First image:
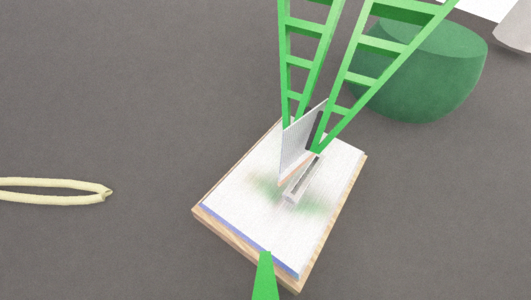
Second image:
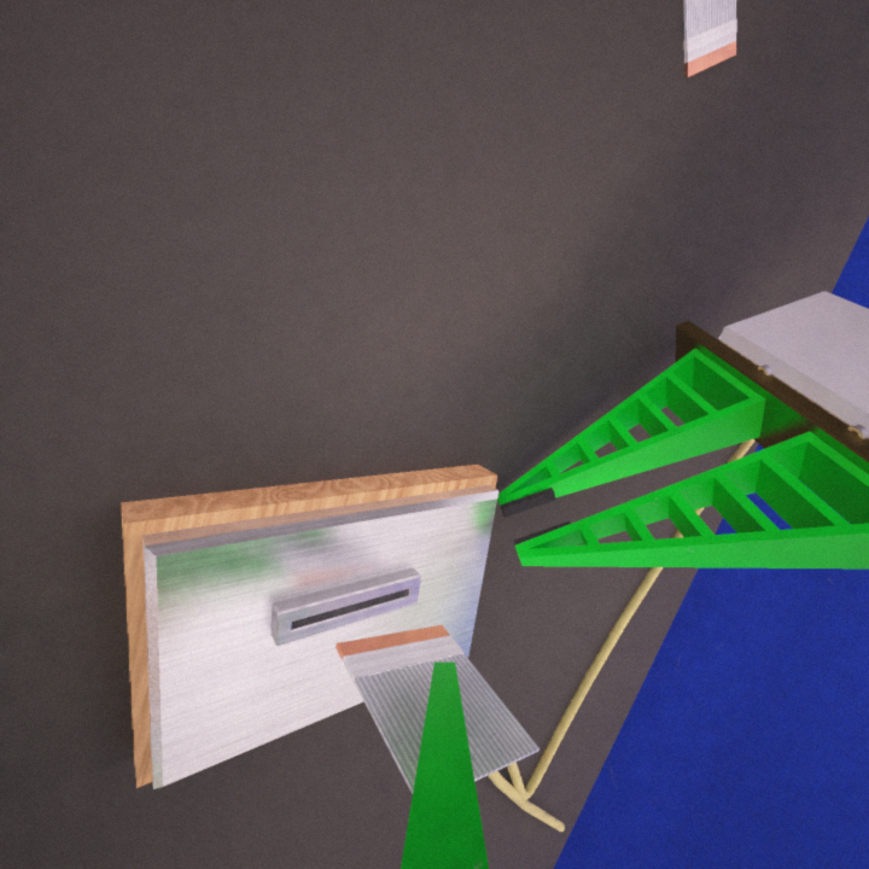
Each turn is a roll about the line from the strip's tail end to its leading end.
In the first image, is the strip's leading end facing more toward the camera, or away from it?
away

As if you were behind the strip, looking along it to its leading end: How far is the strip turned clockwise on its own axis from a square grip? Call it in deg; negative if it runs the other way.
20
